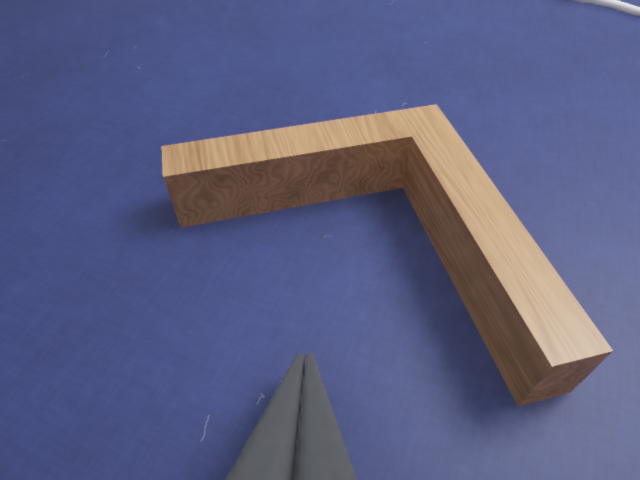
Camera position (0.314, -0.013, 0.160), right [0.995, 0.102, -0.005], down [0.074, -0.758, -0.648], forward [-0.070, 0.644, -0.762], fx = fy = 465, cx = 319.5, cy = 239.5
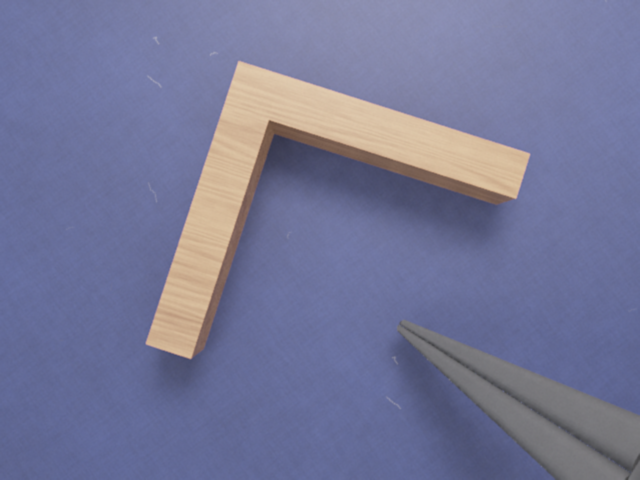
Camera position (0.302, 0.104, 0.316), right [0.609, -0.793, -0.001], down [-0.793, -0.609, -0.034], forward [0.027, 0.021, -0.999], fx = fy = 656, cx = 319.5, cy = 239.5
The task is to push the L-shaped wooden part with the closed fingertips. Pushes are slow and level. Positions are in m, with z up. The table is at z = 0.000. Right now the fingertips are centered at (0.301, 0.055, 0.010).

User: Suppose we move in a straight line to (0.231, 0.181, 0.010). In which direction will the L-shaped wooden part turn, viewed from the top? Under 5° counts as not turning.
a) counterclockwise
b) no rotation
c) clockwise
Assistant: c
